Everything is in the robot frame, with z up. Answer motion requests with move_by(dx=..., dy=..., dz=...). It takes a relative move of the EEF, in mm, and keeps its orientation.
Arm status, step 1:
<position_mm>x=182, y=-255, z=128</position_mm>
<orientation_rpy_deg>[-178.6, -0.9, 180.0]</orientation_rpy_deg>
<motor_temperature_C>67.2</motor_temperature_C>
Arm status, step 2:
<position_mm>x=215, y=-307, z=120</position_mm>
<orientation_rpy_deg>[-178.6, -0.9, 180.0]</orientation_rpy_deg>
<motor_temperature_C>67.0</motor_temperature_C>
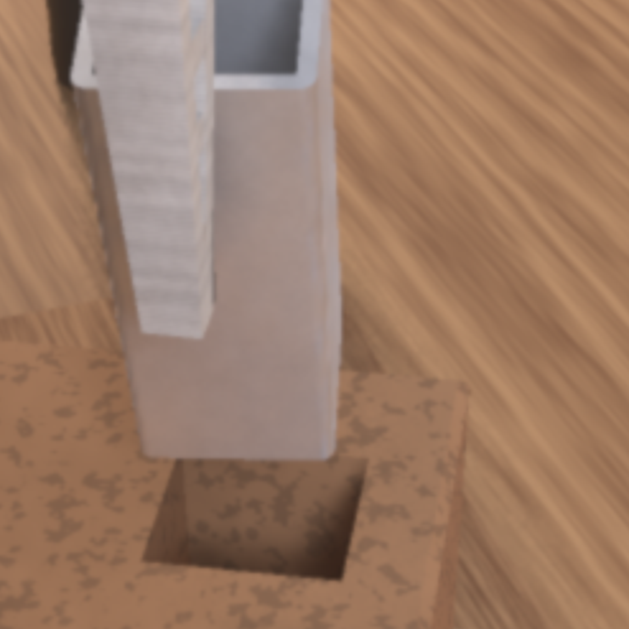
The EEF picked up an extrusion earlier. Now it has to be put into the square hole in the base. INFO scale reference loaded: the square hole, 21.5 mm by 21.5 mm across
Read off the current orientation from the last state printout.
[-178.6, -0.9, 180.0]
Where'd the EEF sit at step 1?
x=182, y=-255, z=128
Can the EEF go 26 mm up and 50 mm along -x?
move_by(dx=-50, dy=0, dz=26)
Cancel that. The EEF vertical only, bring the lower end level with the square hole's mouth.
move_by(dx=0, dy=0, dz=-13)
